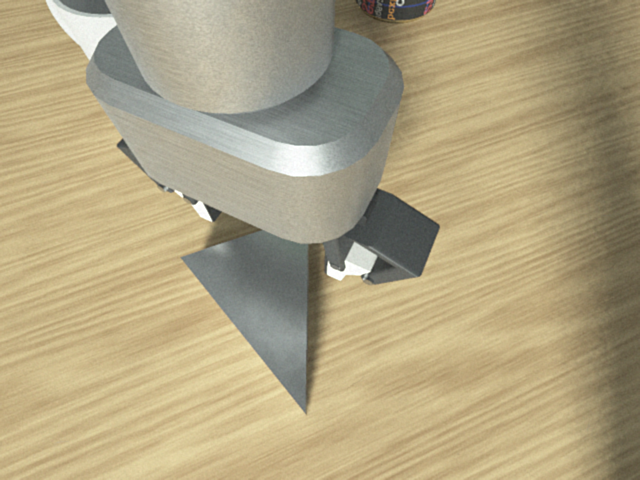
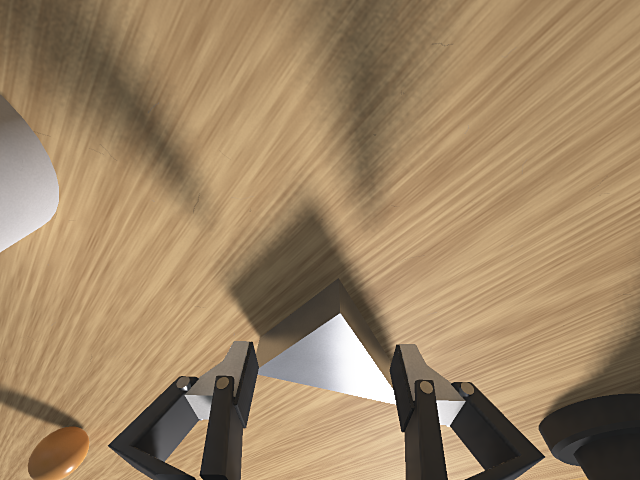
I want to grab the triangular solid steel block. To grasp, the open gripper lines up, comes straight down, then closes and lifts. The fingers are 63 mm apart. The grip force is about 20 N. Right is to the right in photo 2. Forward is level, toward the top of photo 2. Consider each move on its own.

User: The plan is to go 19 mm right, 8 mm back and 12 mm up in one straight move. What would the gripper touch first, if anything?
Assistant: Nothing

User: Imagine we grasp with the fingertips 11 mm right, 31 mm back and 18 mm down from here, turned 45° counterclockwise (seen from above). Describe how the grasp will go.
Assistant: It's held firmly, and lifts cleanly.

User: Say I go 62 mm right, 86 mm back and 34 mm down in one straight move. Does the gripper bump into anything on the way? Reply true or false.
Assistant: true

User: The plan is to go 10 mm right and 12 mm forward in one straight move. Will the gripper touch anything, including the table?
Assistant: No

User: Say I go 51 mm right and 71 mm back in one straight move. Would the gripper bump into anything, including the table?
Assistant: No.
